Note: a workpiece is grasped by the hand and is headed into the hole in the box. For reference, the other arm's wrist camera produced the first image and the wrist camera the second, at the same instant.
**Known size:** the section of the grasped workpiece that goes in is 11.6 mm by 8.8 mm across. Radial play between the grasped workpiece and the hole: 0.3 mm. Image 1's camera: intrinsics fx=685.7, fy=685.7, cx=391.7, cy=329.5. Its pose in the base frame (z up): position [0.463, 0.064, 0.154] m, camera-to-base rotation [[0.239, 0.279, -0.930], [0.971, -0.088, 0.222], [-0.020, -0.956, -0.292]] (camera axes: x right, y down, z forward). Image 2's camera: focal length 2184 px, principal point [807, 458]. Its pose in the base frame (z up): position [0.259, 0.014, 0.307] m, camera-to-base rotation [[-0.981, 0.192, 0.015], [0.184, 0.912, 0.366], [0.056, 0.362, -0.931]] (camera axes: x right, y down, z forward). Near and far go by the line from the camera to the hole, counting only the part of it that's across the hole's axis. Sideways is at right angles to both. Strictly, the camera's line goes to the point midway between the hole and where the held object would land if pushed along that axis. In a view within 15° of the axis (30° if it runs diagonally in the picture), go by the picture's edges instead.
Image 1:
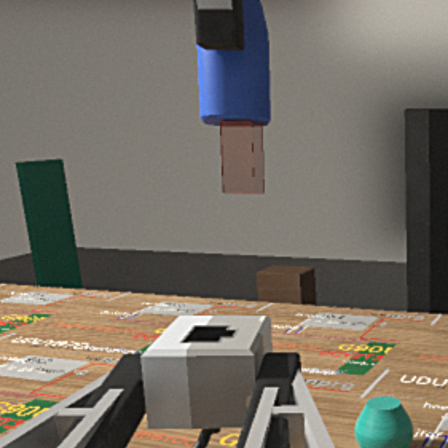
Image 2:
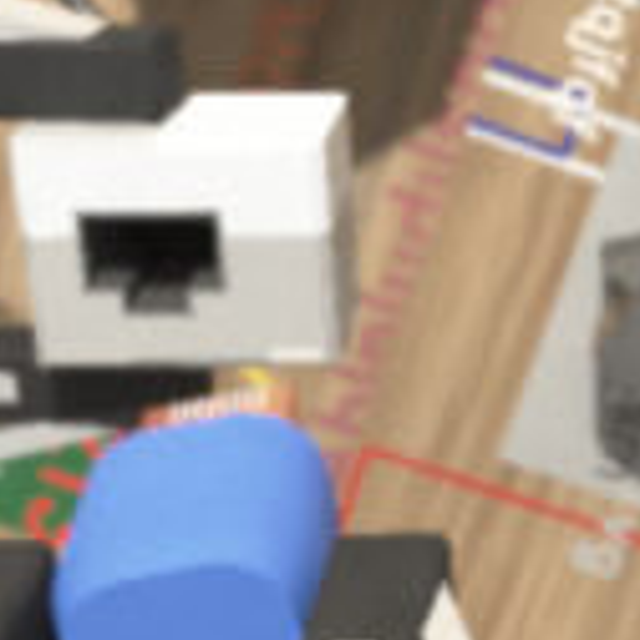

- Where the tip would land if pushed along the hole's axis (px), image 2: [285, 317]

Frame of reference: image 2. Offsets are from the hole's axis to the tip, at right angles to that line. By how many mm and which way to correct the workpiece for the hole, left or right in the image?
13.3 mm left

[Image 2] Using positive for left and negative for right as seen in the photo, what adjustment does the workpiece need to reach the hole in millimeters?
+13.3 mm

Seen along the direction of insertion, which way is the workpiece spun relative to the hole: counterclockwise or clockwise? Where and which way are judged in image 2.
It's spun counterclockwise.

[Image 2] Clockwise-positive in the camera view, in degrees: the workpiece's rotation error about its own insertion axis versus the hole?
-9.6°
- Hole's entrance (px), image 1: [206, 333]
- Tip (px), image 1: [238, 193]
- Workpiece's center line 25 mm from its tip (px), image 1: [234, 74]

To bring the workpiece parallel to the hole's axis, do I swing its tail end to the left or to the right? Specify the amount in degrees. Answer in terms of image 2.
Left, 4.9°
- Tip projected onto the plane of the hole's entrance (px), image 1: [245, 319]
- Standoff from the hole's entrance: 28.5 mm
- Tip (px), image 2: [230, 432]
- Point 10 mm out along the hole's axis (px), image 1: [203, 288]
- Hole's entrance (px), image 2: [151, 251]
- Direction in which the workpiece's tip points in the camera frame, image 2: [-0.16, -0.39, 0.91]
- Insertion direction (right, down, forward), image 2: [-0.06, -0.39, 0.92]
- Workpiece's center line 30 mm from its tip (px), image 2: [197, 596]
